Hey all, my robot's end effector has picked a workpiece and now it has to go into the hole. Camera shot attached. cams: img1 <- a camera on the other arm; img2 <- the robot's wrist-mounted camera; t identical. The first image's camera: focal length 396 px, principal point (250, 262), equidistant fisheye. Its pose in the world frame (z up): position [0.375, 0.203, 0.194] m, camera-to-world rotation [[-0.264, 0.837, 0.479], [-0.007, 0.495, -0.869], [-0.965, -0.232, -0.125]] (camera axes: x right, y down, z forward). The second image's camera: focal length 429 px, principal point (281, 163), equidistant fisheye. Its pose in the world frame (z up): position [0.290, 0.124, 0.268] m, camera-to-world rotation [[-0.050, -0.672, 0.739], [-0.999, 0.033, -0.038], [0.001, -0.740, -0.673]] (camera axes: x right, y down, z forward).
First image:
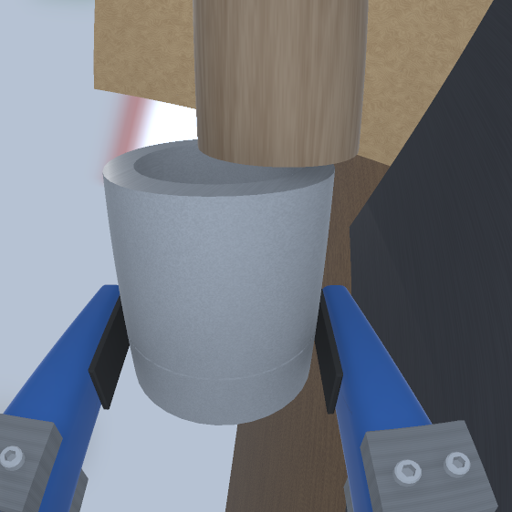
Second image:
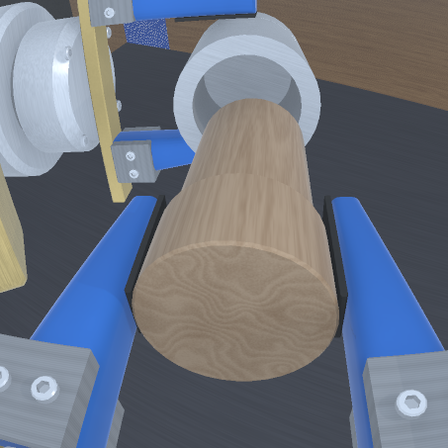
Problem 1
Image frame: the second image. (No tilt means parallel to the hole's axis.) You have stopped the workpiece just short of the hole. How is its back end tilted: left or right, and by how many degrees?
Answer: Left, 3°
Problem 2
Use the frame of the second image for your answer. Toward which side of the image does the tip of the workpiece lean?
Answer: Right
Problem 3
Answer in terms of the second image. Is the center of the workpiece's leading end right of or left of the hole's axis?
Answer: Right
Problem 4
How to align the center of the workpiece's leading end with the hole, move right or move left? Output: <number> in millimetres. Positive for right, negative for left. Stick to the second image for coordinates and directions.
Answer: -1.8
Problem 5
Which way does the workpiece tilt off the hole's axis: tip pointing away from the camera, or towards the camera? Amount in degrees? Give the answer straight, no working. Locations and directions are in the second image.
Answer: Away, 1°
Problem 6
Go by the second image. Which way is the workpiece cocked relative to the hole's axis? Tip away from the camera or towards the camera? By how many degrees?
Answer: Away, 1°
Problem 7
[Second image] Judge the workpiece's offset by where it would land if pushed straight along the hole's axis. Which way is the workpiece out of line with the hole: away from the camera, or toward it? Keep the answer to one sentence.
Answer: It is out of line away from the camera.
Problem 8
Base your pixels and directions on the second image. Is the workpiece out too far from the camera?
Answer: Yes
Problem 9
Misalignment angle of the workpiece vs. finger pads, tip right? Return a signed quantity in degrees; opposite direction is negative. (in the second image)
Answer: 0
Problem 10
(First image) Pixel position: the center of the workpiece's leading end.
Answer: (278, 143)
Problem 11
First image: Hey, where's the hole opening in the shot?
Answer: (218, 159)
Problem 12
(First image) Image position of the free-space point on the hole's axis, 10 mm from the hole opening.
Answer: (218, 108)
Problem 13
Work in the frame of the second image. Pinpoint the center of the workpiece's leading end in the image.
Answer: (252, 146)
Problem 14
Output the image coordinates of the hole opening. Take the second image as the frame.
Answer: (246, 107)
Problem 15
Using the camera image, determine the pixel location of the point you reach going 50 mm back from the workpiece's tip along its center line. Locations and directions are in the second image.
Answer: (241, 250)
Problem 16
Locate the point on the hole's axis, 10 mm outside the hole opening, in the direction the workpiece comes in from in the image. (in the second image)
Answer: (246, 120)
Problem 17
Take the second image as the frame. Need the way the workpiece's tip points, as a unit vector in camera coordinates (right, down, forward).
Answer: [-0.01, -0.45, 0.89]
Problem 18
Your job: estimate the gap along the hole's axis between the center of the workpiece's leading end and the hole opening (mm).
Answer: 3.2 mm
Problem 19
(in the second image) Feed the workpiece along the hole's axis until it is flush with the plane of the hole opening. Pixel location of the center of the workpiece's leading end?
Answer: (252, 142)
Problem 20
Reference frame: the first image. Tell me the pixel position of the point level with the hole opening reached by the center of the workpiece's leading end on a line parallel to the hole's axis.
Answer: (277, 159)
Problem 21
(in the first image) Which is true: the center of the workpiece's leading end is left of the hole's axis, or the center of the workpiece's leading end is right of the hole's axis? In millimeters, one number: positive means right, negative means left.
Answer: 11.5
